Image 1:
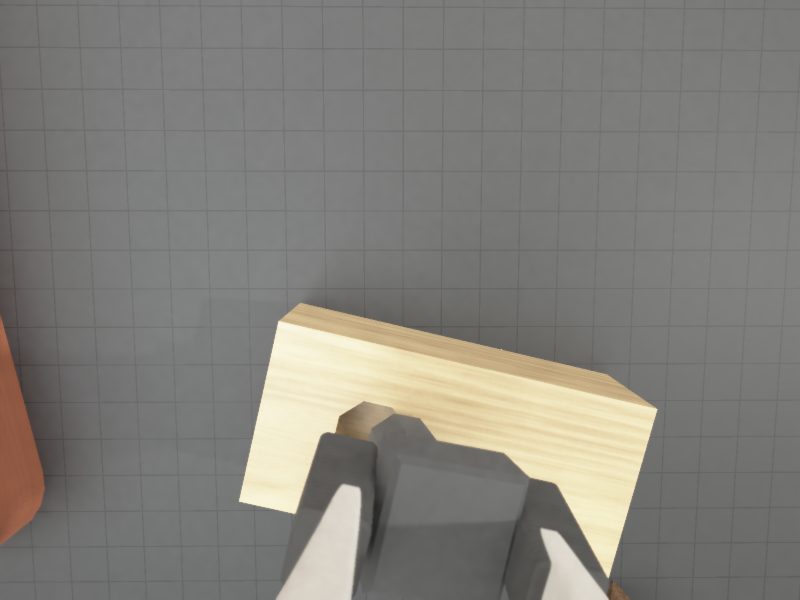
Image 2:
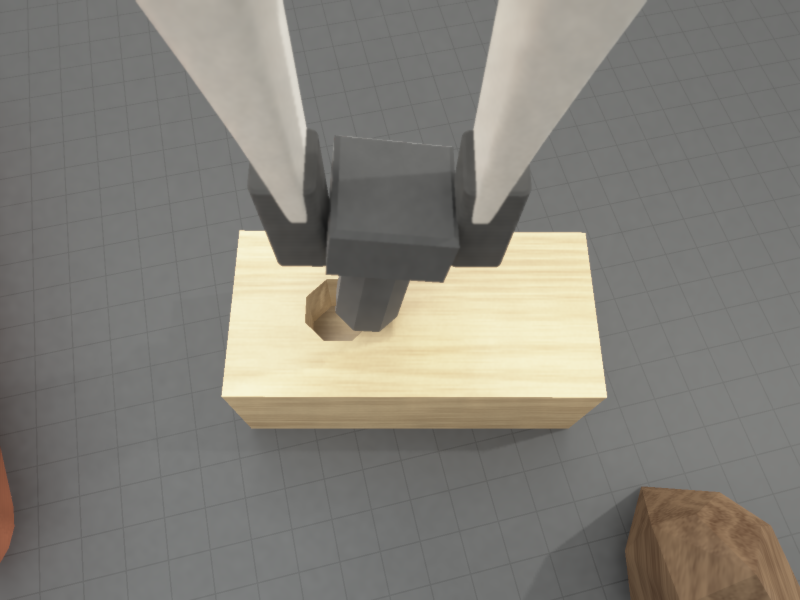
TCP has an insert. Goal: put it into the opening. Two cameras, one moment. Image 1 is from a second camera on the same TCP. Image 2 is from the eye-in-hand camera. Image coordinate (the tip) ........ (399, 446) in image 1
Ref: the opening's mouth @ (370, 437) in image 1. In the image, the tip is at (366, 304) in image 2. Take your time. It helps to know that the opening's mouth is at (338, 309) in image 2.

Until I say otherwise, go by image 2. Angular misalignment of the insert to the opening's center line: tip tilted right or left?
Left
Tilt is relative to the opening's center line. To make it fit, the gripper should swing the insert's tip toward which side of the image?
Right
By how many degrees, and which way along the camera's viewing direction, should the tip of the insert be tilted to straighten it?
3° away from the camera
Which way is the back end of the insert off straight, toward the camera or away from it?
Away from the camera, by 3°.
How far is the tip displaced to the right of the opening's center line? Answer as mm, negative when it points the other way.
6.2
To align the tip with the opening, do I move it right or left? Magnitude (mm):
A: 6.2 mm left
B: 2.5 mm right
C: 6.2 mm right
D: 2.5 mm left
A
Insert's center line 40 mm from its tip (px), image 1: (444, 527)
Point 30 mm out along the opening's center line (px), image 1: (364, 497)
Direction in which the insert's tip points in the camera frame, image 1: [-0.17, -0.08, 0.98]
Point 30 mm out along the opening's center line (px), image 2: (327, 246)
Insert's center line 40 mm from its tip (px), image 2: (393, 197)
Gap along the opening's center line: 2.1 mm
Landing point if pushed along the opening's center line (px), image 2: (366, 308)
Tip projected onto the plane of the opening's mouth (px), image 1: (399, 442)
